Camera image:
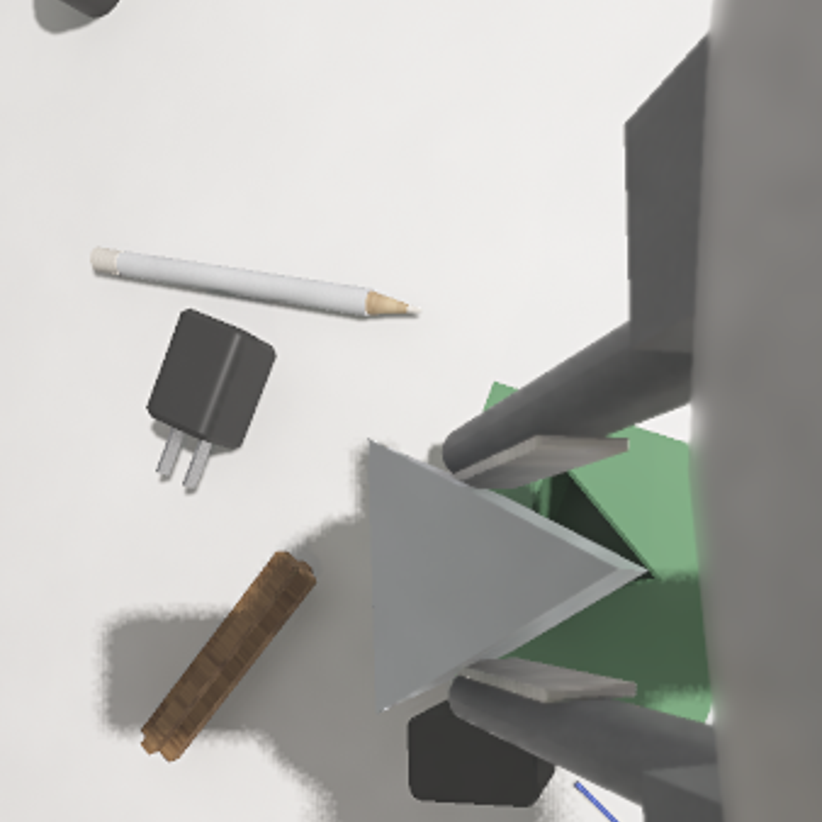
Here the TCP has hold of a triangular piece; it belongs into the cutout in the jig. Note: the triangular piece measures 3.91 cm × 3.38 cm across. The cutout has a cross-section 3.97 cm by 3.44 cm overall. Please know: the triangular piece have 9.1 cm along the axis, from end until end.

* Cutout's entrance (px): (565, 544)
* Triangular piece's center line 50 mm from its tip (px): (510, 573)
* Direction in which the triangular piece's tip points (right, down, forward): [0.33, -0.01, 0.94]
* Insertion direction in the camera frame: [0.33, -0.01, 0.94]

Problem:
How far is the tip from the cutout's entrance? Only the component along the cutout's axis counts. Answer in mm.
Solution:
Unclear from nearly end-on: about 0 to 17 mm. A side view would help.
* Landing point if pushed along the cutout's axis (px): (554, 573)
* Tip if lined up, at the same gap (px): (563, 543)

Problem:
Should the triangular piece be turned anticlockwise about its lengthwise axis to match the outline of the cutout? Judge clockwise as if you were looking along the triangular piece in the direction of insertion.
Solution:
No

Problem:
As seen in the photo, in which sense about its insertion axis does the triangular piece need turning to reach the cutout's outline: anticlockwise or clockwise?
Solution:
clockwise

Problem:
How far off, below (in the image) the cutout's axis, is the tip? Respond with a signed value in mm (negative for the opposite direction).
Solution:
+7

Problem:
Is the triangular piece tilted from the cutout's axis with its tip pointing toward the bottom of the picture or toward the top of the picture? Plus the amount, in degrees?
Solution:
0 degrees
